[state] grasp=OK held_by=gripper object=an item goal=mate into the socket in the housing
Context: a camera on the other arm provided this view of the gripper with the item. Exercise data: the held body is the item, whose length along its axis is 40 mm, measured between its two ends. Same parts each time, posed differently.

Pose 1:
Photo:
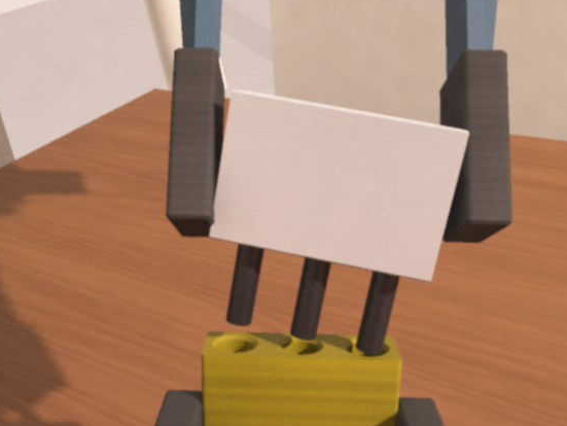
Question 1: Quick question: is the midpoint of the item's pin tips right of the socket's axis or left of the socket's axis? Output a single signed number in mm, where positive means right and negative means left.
0.4
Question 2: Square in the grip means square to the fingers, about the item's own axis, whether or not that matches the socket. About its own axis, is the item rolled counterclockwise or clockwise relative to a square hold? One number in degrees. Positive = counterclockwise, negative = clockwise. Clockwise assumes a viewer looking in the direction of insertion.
-6
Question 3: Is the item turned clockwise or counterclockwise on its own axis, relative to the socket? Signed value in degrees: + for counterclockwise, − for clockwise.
-6
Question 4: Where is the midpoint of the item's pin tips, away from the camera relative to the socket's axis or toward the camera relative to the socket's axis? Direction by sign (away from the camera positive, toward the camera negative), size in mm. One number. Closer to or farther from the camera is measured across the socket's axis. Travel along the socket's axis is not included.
-0.8
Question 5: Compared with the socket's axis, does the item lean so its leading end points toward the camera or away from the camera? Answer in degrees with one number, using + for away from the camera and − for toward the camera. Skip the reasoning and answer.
-1
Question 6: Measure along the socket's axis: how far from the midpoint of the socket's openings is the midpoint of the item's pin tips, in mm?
2.4 mm

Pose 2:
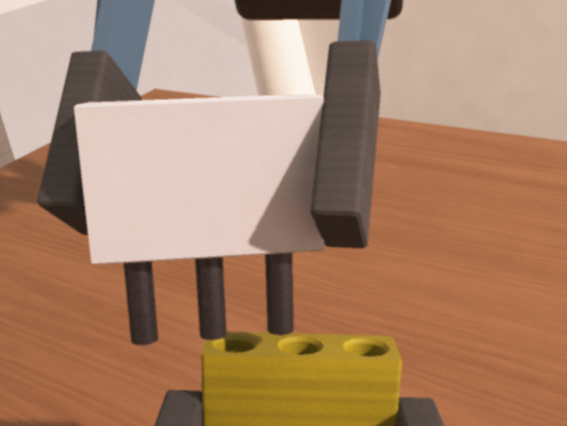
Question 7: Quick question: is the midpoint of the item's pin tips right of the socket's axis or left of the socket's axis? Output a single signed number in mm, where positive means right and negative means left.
-15.7
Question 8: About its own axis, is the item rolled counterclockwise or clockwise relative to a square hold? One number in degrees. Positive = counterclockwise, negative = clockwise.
22
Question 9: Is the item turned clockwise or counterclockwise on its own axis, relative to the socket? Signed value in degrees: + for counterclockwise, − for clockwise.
9
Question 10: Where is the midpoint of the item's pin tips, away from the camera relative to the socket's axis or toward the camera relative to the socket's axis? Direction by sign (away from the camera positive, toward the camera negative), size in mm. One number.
-3.9
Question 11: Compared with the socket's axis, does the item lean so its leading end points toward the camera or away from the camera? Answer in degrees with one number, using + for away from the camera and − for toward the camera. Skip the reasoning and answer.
0
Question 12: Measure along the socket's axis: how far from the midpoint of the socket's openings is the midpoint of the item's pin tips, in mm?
3.4 mm

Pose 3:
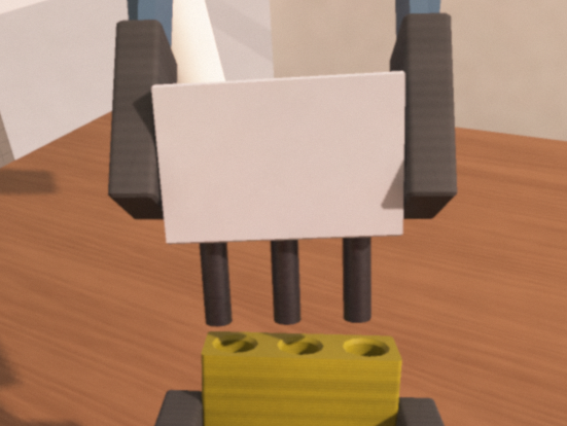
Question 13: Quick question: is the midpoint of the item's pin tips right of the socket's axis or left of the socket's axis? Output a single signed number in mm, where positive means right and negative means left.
-2.4
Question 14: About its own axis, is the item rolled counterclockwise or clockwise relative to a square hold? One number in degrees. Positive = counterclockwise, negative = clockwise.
0
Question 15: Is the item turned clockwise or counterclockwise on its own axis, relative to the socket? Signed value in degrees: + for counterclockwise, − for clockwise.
-1
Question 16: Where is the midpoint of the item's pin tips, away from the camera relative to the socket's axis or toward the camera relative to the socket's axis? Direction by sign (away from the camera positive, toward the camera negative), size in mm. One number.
-4.8
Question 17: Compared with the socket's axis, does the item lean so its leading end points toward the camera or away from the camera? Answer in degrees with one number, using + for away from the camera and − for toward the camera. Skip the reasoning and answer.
0
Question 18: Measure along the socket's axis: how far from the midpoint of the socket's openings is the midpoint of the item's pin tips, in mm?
6.7 mm

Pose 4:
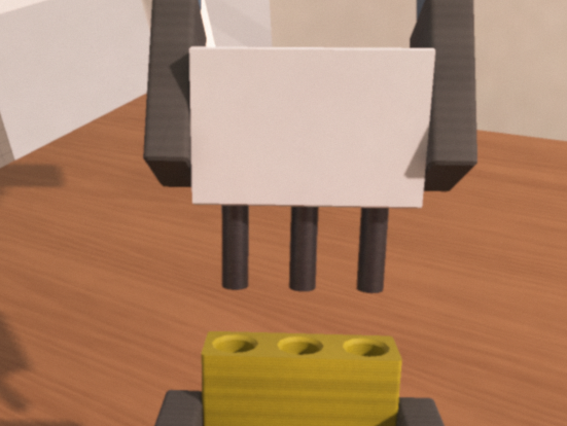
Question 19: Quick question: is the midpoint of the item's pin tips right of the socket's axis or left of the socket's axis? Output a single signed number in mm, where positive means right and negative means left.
0.0
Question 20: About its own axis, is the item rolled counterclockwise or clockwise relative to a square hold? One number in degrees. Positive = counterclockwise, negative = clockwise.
0
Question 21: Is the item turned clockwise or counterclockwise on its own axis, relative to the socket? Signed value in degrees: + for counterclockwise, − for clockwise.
0
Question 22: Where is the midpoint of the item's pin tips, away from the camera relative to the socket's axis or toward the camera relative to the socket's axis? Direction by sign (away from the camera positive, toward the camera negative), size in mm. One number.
0.0
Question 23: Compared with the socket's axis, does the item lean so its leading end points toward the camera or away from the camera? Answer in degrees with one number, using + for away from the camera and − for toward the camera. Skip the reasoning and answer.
0
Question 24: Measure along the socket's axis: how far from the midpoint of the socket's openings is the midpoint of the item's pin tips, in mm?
11.1 mm

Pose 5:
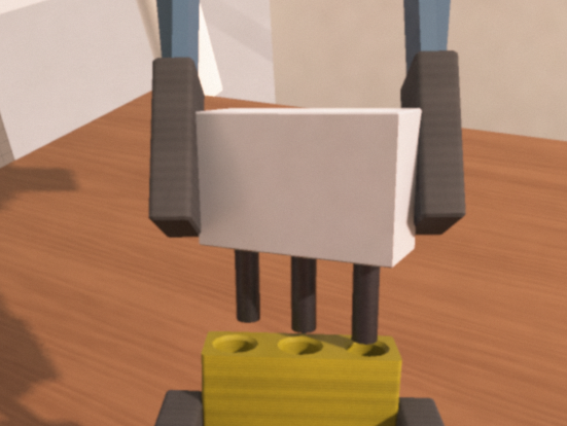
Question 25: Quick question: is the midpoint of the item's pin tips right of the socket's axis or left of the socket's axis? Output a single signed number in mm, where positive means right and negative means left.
0.5
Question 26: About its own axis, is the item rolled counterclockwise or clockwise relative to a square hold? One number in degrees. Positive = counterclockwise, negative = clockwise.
-26
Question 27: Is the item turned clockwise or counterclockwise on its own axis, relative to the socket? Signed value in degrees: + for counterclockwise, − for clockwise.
-26
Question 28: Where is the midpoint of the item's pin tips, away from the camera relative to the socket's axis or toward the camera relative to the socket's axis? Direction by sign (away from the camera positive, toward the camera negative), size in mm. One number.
4.5
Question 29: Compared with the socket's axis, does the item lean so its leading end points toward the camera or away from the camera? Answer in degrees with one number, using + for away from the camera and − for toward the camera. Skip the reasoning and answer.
0
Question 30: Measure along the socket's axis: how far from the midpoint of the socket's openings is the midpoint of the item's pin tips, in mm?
1.5 mm
